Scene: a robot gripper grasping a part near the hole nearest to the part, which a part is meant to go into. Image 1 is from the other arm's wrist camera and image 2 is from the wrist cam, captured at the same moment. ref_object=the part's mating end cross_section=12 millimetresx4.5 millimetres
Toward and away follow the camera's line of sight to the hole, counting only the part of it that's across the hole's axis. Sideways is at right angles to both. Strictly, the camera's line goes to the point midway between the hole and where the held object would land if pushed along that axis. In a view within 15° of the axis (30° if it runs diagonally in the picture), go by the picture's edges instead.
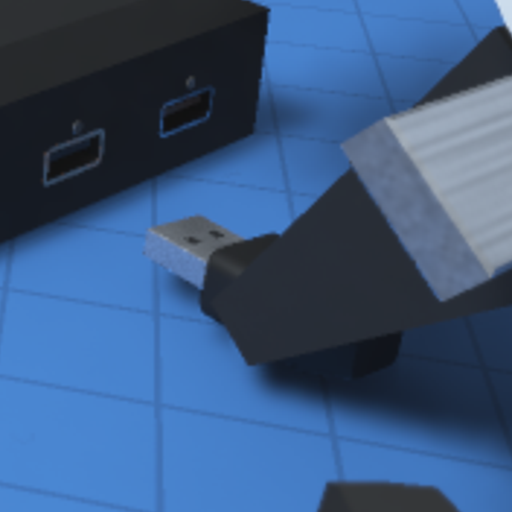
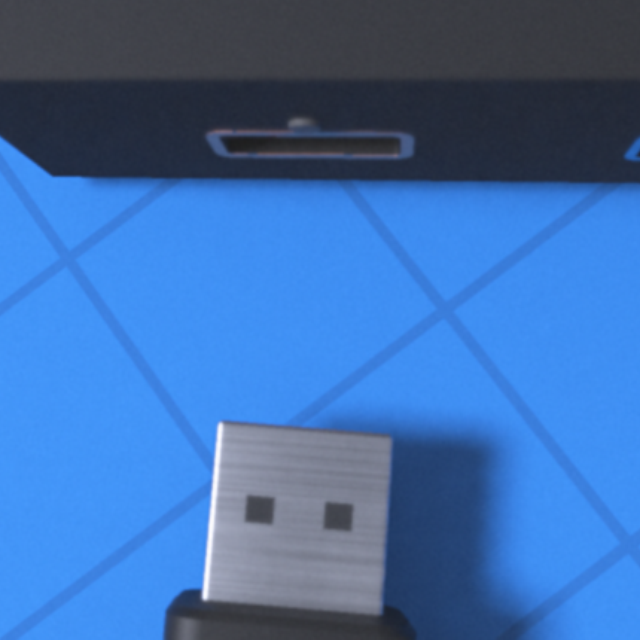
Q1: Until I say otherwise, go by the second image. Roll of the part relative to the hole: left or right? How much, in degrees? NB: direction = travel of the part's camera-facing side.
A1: 6.1° right

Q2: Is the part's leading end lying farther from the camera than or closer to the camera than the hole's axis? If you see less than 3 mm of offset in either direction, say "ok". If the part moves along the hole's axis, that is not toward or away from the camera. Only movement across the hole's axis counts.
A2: Farther

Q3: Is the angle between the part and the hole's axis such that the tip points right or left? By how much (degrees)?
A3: 2.5° right

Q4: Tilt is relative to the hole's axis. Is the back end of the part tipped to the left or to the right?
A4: left
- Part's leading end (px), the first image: [170, 234]
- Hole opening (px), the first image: [73, 157]
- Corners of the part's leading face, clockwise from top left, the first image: [146, 227], [199, 213], [194, 240], [141, 255]
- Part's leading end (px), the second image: [304, 427]
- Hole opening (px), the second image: [311, 145]
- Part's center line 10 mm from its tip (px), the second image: [293, 575]
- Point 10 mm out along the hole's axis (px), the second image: [306, 287]
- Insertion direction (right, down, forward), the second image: [0.04, -0.98, 0.18]
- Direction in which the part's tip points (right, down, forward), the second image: [0.08, -0.98, 0.18]
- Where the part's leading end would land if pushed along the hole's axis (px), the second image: [313, 160]
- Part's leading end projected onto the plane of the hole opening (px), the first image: [71, 181]
